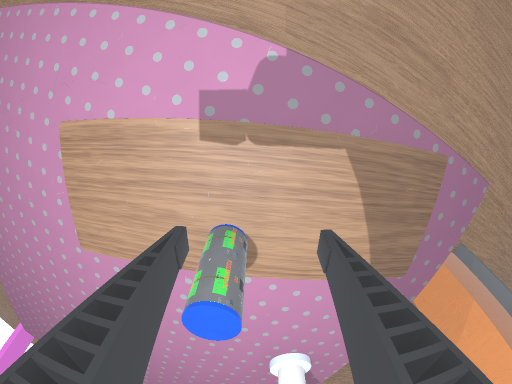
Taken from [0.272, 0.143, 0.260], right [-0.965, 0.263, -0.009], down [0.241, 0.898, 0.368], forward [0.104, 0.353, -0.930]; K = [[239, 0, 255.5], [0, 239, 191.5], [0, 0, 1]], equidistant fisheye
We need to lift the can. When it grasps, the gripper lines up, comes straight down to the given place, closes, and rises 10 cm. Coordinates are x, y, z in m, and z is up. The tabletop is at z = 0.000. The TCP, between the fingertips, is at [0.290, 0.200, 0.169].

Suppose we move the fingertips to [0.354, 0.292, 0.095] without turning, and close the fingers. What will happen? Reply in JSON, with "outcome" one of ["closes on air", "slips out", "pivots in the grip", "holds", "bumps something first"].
{"outcome": "holds"}

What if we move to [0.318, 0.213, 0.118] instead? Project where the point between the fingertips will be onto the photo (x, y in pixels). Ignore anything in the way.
[220, 223]

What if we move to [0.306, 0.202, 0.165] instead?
[222, 246]

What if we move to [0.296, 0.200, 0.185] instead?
[238, 265]

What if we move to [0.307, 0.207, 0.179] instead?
[220, 271]

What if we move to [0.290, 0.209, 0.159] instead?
[257, 244]

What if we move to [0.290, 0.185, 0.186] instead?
[240, 234]

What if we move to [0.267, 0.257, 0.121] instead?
[304, 259]

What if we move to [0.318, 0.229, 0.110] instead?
[229, 237]
